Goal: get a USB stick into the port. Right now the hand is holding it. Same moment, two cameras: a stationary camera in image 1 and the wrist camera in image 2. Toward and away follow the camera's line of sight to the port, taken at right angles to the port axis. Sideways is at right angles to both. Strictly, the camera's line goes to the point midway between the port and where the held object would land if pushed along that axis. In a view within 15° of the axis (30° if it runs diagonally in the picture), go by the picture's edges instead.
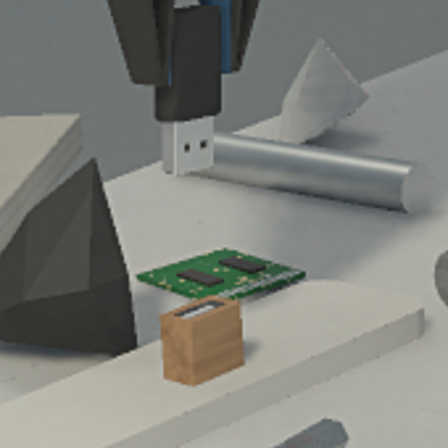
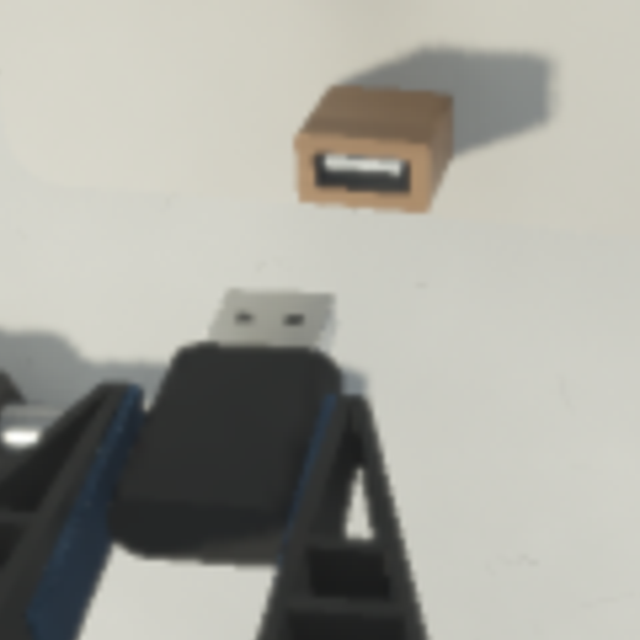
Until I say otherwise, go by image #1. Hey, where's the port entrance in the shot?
(200, 309)
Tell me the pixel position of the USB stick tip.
(187, 169)
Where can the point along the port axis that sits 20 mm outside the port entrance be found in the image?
(194, 225)
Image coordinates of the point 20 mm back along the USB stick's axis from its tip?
(187, 81)
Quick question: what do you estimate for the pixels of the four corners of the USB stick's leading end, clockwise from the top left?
(161, 172), (199, 164), (213, 167), (176, 175)
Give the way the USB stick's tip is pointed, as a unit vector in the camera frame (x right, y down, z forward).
[0.04, 0.95, 0.31]
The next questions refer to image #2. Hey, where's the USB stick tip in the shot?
(282, 307)
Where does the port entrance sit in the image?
(361, 173)
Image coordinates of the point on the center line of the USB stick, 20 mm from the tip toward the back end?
(239, 421)
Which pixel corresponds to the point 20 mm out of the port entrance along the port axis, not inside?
(316, 254)
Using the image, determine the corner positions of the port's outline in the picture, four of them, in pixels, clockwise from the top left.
(312, 151), (409, 159), (410, 196), (314, 187)
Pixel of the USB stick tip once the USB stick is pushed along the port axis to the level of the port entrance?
(361, 166)
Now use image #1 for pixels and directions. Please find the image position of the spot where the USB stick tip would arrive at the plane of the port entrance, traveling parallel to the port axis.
(197, 308)
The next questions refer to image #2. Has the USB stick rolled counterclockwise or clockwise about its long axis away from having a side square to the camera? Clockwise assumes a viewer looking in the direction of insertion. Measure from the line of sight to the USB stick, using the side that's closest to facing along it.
Counterclockwise
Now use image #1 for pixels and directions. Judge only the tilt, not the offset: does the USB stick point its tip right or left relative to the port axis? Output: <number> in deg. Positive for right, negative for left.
-4
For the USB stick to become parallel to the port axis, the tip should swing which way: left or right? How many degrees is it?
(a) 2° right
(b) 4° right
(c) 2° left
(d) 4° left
b
